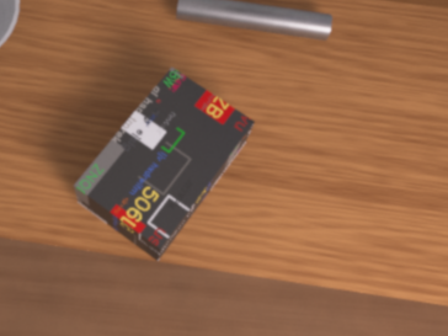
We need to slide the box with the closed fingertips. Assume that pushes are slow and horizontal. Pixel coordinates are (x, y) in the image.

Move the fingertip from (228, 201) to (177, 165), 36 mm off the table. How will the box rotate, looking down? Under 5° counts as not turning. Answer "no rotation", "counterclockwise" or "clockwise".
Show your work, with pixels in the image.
In the image, it goes mostly left.
The center of mass is at (164, 162). Projected to the push's height, it's at (165, 157).
The push's line passes through the center of mass.
Pushing left, through the center of mass, slides it with almost no turn.
Answer: no rotation
